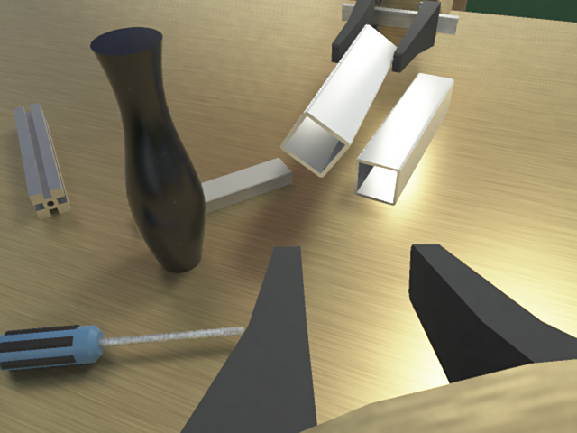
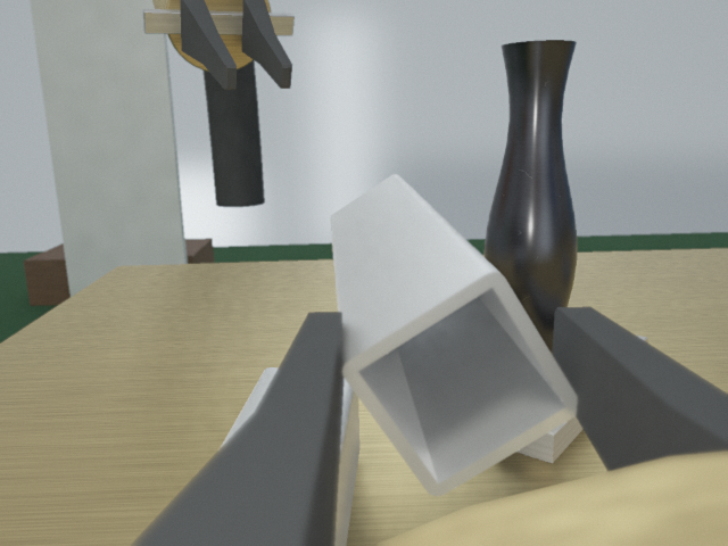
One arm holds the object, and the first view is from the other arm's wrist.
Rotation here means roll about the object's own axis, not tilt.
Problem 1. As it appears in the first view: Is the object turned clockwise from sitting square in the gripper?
yes

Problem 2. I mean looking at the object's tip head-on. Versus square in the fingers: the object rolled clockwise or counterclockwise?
clockwise

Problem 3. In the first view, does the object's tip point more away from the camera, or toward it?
toward

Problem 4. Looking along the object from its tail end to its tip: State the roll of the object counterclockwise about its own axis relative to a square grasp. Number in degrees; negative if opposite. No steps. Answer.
+31.8
